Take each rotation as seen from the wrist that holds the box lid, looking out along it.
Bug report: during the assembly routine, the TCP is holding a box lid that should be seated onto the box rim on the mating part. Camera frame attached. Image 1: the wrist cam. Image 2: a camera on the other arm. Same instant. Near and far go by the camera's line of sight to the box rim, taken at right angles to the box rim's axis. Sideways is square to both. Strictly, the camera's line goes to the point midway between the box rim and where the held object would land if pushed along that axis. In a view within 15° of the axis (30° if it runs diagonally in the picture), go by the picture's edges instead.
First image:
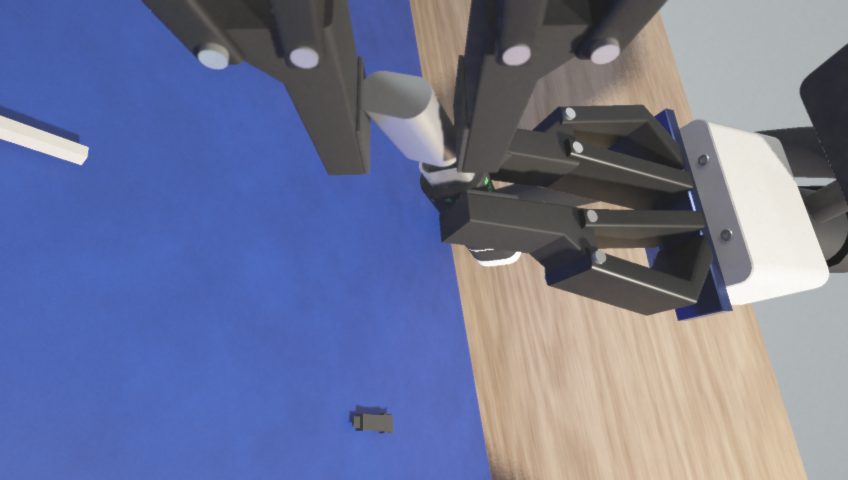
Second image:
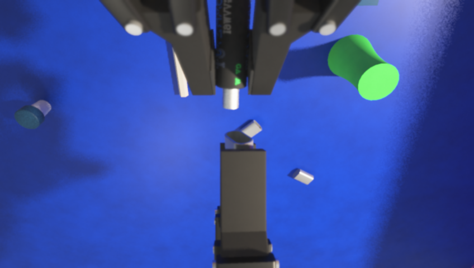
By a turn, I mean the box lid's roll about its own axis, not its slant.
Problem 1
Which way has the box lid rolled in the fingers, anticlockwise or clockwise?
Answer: clockwise
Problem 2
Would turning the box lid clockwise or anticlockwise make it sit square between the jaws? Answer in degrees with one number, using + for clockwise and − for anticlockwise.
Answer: -24
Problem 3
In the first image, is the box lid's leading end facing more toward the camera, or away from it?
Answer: away
